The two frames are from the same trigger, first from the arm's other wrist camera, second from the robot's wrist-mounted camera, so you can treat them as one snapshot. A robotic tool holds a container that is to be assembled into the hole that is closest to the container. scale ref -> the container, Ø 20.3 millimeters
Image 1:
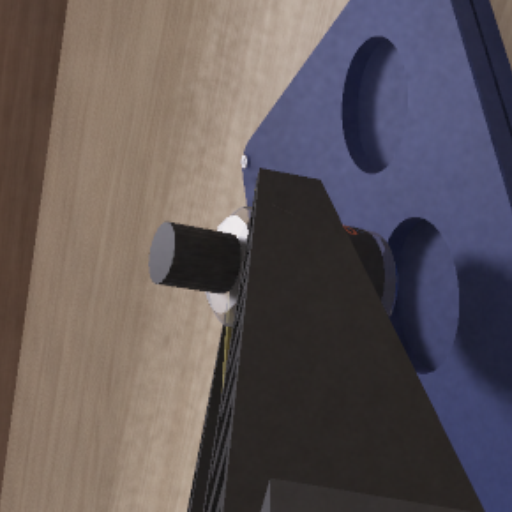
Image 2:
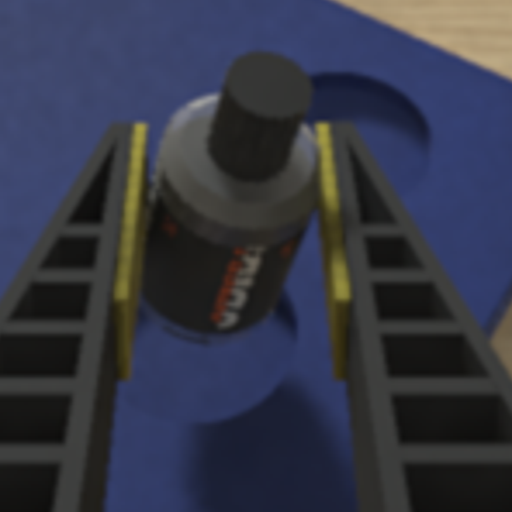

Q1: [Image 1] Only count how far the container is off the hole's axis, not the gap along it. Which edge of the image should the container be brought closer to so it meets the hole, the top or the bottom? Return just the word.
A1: bottom

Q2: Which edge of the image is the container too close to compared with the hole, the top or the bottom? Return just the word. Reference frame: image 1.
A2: top

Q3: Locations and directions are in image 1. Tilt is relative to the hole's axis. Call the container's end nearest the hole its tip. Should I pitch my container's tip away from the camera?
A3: No.

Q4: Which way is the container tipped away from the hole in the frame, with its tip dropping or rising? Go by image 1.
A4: dropping

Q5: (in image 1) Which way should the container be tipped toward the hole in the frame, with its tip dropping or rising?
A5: rising

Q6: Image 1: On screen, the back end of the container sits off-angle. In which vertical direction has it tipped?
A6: Up
